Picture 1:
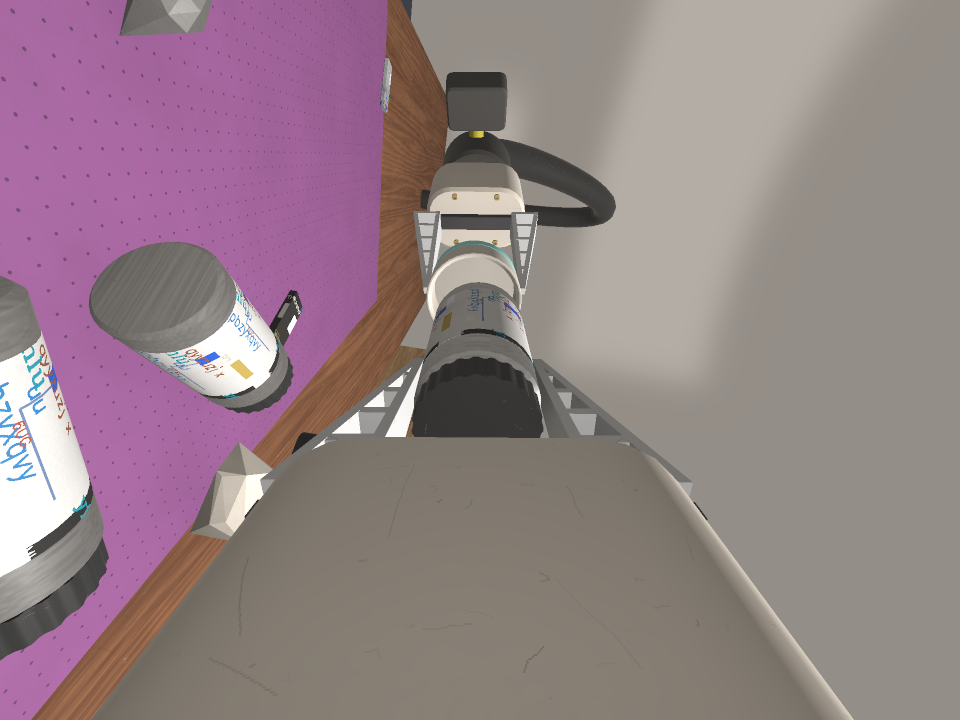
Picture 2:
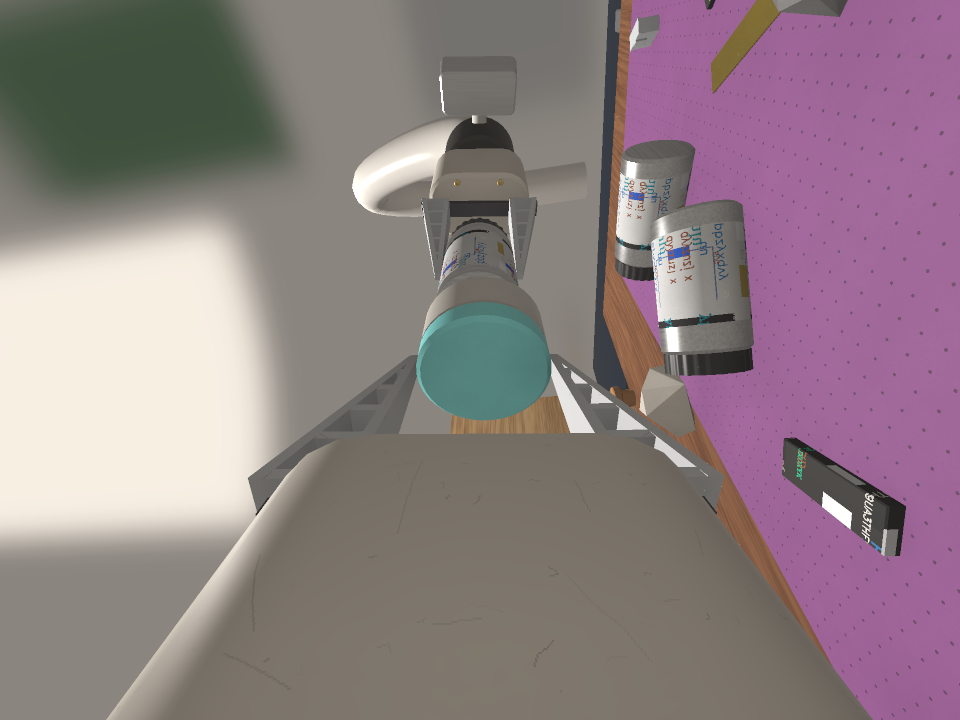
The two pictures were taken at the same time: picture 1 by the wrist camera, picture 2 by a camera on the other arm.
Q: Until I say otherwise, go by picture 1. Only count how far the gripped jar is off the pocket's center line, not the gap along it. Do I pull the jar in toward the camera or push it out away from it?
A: Pull it in toward the camera, 4 mm.
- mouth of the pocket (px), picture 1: (473, 301)
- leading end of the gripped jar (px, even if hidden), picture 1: (478, 323)
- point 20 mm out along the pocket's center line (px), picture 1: (473, 313)
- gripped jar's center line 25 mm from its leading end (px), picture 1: (478, 342)
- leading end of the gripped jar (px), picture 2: (478, 313)
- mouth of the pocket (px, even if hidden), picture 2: (483, 330)
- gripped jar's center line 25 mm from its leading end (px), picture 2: (478, 292)
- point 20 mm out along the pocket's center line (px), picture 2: (483, 309)
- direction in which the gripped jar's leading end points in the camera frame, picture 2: [0.00, 0.61, -0.79]
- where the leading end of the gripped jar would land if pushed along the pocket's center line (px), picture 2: (478, 337)
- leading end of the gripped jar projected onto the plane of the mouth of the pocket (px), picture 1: (478, 307)
